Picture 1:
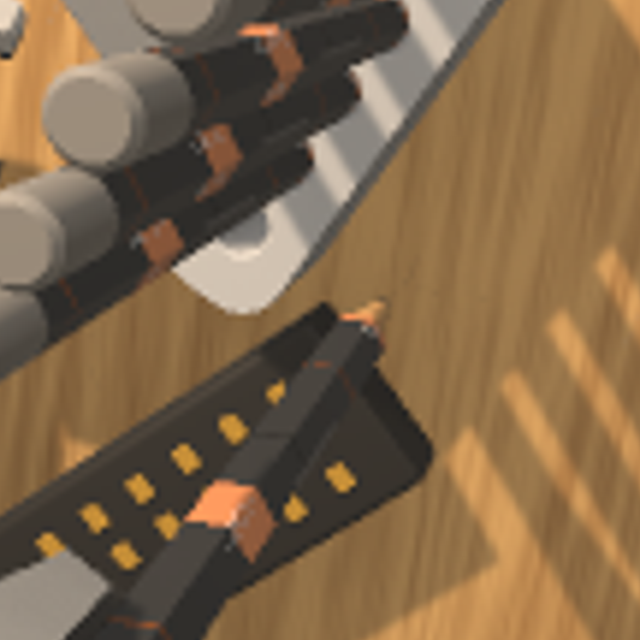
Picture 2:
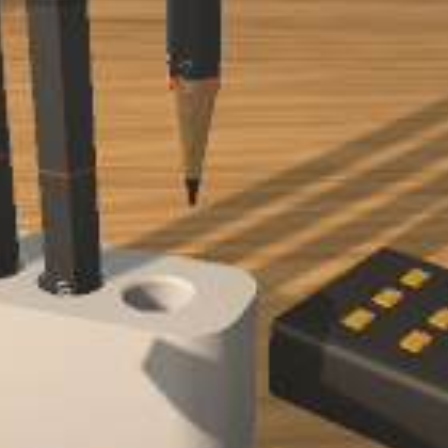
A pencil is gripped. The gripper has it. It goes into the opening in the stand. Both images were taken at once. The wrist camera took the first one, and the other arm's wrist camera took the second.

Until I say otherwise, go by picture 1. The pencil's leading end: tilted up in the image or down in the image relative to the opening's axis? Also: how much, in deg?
Up, 1 degree

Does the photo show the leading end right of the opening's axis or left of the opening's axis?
Right

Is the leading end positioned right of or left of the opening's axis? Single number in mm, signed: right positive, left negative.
26.5

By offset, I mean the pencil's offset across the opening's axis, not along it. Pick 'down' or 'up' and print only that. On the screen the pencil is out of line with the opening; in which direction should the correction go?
up
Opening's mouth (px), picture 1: (239, 225)
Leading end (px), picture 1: (385, 300)
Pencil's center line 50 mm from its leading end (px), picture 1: (316, 400)
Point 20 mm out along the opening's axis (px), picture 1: (199, 251)
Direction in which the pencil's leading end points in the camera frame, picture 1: [0.08, -0.30, 0.95]
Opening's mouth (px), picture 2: (158, 293)
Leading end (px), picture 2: (192, 205)
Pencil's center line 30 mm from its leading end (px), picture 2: (193, 47)
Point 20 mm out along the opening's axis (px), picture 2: (155, 180)
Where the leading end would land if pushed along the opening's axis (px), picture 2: (192, 215)
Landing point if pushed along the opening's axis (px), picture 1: (388, 297)
